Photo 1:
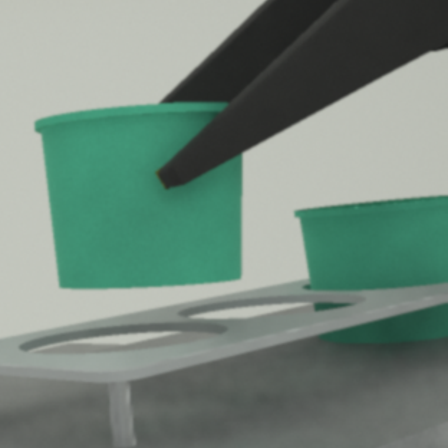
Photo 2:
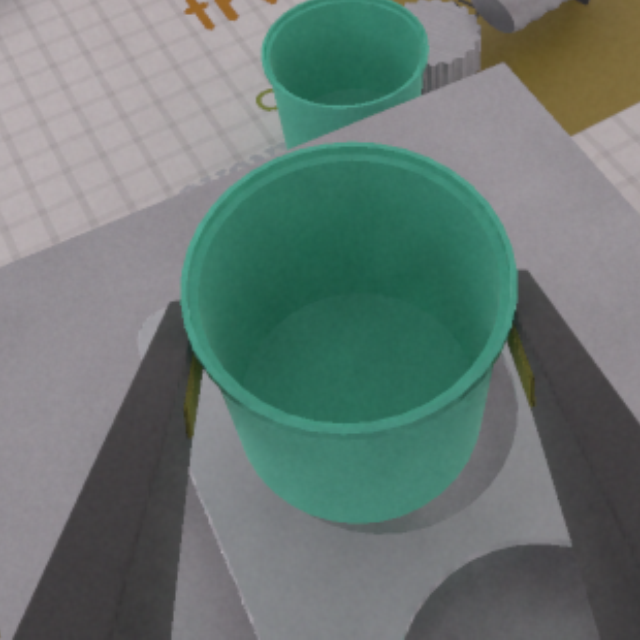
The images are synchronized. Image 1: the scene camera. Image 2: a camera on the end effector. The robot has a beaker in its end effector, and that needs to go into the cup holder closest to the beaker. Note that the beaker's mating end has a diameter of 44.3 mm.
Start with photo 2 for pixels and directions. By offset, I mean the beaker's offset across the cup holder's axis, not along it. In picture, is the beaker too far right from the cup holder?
No

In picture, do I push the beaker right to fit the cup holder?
Yes

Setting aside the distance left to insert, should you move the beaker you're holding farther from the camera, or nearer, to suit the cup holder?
Farther

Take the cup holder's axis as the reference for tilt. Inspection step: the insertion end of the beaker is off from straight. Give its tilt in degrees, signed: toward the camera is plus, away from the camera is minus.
-3°
